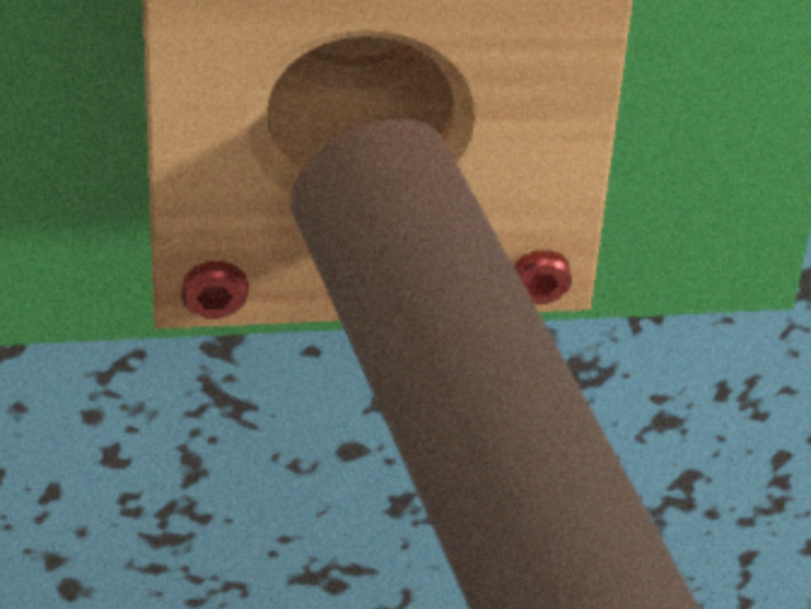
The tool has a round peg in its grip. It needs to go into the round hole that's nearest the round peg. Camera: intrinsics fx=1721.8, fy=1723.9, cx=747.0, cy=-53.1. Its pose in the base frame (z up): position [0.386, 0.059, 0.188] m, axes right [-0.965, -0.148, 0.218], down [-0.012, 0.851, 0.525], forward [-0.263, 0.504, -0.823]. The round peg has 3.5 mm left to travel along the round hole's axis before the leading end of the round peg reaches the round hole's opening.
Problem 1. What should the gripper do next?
Swing the round peg's back end 17° left and 9° to the near side, pivoting on its tip. Shift the round peg 3.8 mm to the near side. Then guide it straight in.

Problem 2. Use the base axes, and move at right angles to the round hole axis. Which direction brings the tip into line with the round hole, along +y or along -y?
-y

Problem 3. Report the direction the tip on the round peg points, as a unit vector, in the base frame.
[0.31, -0.13, -0.94]

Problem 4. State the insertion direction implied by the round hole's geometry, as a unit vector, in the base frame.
[0.00, 0.00, -1.00]
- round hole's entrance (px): [362, 122]
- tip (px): [371, 180]
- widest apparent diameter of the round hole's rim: 190 px
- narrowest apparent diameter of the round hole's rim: 147 px
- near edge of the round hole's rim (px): [358, 47]
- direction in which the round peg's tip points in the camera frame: [-0.48, -0.61, 0.63]
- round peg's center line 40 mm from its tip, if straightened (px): [393, 548]
